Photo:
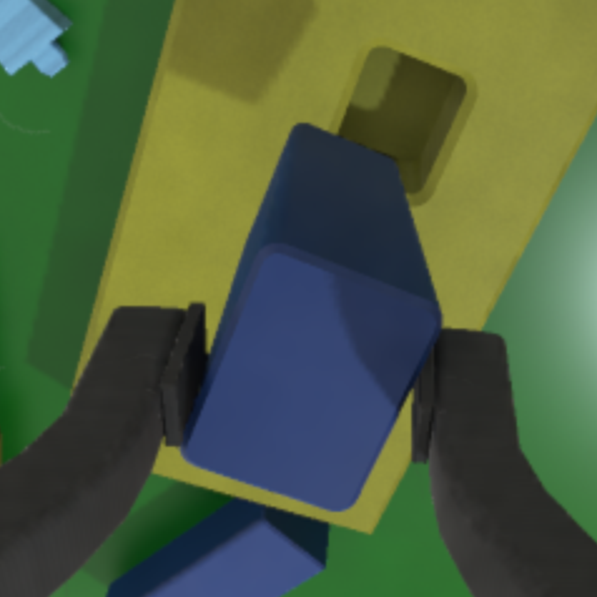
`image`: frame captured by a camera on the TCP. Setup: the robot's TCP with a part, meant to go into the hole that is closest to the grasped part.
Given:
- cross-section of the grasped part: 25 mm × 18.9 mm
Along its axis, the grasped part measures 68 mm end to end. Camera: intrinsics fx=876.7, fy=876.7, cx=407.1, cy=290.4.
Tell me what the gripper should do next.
Swing the part's back end 3 deg left and 11 deg to the far side, pivoting on its leading end. Turn it 2 deg counterclockwise, as seen from its back end. Shift the part 12.4 mm right and 5.2 mm to the near side. Then guide it straight in.
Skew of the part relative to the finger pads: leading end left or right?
Left
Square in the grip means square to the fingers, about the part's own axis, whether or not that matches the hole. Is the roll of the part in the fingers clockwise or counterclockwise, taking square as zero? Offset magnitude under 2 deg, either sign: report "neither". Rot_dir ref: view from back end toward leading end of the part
Clockwise
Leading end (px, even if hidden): (320, 208)
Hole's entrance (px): (396, 126)
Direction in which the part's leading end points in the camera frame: [-0.08, -0.35, 0.93]
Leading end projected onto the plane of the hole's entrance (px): (331, 146)
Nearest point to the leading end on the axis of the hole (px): (397, 186)
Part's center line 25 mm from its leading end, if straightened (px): (308, 283)
